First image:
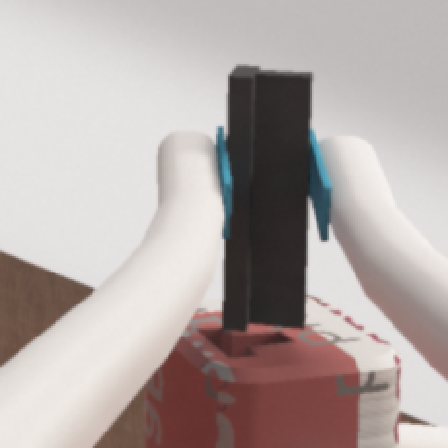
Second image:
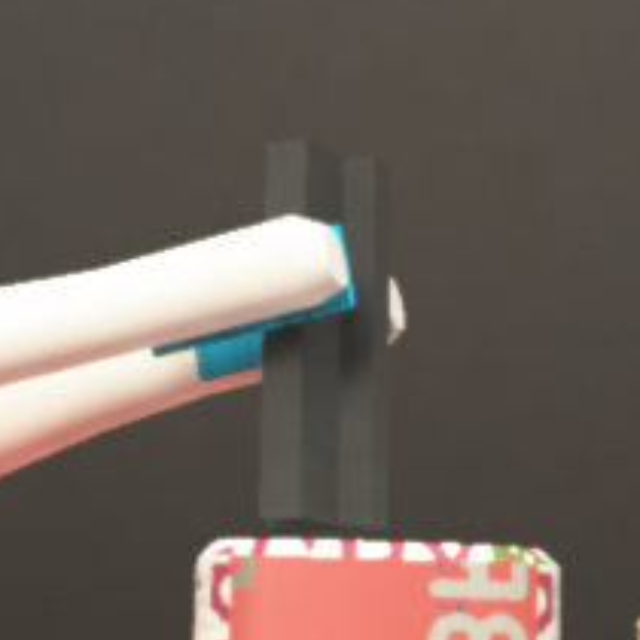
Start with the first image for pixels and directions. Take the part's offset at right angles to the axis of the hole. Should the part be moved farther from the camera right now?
Yes
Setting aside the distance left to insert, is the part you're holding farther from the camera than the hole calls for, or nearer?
Nearer
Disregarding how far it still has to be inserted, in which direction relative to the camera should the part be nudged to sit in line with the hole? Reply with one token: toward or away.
away
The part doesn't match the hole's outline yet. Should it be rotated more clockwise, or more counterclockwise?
It should be rotated more counterclockwise.
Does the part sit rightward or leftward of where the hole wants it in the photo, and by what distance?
Rightward, 1.7 mm
